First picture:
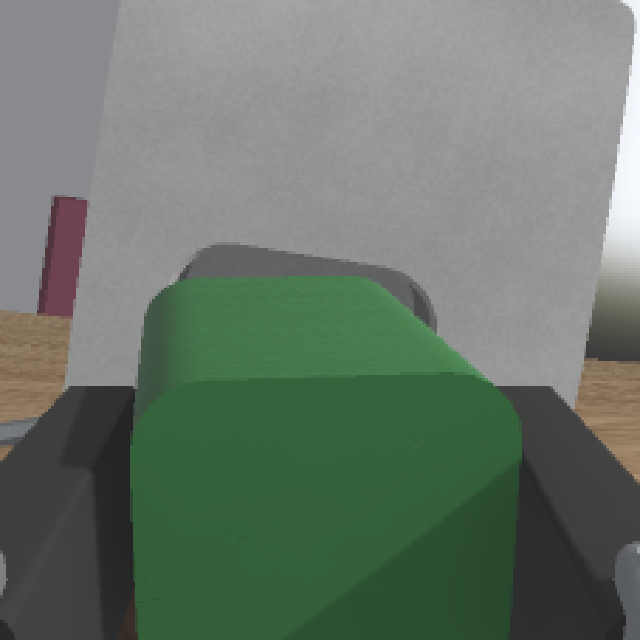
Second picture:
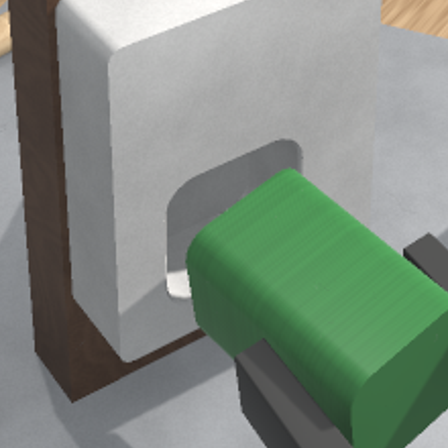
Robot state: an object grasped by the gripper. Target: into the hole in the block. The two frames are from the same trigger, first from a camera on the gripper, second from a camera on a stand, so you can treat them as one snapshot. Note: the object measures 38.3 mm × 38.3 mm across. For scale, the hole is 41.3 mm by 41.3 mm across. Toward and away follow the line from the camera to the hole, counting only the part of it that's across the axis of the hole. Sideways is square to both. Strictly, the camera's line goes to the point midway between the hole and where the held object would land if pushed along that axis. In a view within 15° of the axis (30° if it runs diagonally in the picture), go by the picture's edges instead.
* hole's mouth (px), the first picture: [289, 390]
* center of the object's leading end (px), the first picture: [273, 403]
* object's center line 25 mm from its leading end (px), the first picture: [291, 455]
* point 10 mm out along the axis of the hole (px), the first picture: [289, 403]
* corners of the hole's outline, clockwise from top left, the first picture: [178, 240], [440, 281], [396, 531], [143, 493]
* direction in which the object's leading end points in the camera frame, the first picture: [-0.13, -0.12, 0.99]
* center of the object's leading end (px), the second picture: [248, 248]
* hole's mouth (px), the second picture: [235, 222]
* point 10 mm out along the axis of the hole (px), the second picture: [256, 244]
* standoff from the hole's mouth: 0.0096 m
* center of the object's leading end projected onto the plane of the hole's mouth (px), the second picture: [227, 227]
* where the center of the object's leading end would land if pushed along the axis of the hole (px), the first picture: [274, 391]
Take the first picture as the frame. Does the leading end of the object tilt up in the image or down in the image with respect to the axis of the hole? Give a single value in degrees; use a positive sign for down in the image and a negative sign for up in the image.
-4
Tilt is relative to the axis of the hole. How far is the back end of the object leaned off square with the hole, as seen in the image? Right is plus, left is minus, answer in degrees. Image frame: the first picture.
6°
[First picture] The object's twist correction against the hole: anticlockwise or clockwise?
The twist correction is clockwise.
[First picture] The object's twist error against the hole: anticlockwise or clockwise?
The twist error is anticlockwise.
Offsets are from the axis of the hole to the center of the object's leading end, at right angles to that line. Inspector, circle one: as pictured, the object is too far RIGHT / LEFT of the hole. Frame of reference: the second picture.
Left
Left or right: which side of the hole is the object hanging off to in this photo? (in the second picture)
left
